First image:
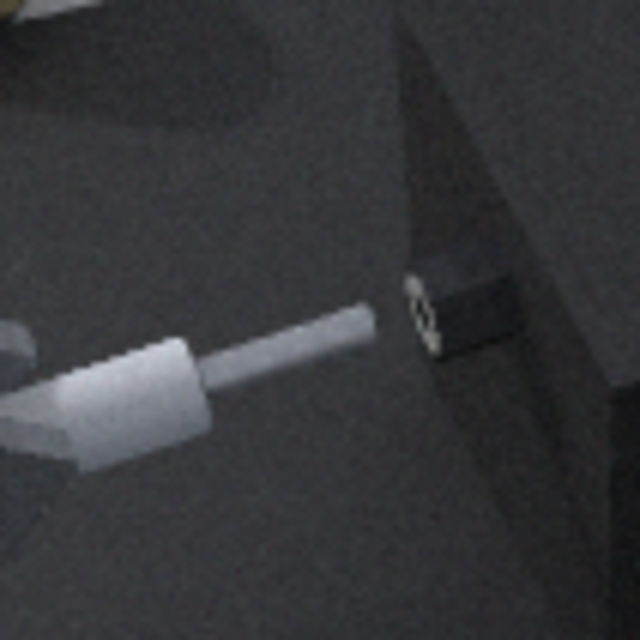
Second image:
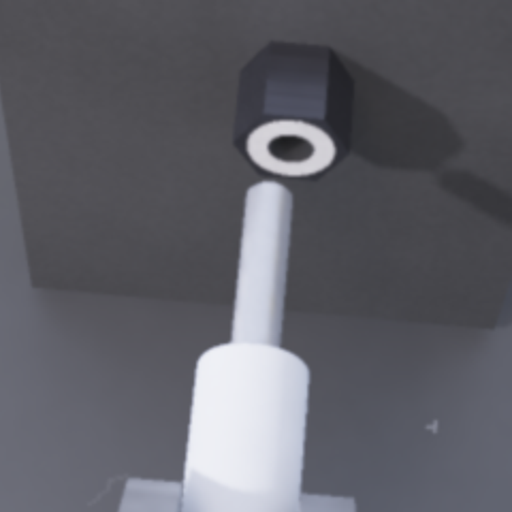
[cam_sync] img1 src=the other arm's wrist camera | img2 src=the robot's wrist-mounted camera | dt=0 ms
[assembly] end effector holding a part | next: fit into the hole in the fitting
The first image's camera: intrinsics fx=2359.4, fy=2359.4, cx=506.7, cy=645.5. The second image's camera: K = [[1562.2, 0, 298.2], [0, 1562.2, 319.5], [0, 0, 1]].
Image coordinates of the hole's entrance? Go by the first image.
(423, 313)

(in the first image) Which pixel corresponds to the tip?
(376, 322)

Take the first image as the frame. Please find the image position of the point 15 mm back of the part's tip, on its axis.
(226, 373)

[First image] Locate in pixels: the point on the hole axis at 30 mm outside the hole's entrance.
(119, 414)

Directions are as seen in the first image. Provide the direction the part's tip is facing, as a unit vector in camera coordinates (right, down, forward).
[0.92, -0.34, 0.18]

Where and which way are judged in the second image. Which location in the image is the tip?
(270, 191)

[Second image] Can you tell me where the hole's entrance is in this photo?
(291, 148)

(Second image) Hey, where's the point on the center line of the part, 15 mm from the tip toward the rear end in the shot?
(256, 339)

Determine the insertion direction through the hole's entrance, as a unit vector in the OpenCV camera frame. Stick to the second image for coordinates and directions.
[0.07, -0.86, 0.51]

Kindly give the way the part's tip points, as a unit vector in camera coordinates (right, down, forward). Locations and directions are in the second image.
[0.07, -0.86, 0.50]

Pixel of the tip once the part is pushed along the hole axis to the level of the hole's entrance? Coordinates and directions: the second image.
(274, 152)

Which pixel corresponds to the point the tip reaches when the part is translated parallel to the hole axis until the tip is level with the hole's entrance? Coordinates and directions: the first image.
(418, 308)

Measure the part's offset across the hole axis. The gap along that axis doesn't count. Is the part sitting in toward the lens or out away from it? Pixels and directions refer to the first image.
out

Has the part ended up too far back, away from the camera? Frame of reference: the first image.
Yes

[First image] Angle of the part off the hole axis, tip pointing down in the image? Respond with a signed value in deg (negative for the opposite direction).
0

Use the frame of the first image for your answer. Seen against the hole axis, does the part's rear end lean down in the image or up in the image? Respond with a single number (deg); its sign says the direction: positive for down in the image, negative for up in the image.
0

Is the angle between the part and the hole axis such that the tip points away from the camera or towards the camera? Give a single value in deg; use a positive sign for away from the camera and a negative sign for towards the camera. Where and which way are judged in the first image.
-1

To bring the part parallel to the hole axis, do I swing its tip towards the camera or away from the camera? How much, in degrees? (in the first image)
1 degree away

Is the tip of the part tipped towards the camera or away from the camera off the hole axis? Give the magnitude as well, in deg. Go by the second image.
1 degree towards
